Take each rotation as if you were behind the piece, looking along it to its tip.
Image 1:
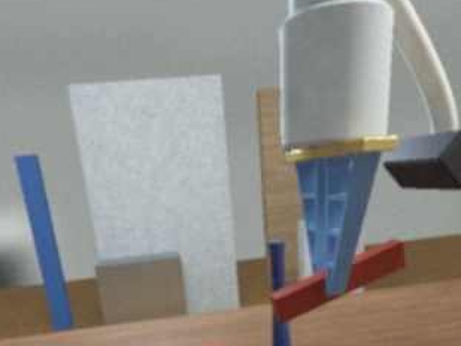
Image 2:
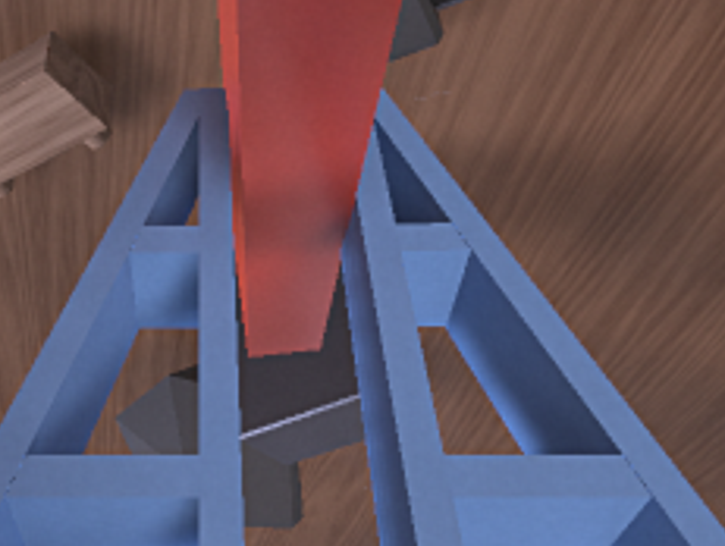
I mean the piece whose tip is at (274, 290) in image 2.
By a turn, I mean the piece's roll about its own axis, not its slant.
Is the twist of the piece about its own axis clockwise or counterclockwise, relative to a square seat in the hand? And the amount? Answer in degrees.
counterclockwise, 5 degrees
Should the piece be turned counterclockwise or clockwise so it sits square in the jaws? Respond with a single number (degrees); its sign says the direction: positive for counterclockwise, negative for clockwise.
-5
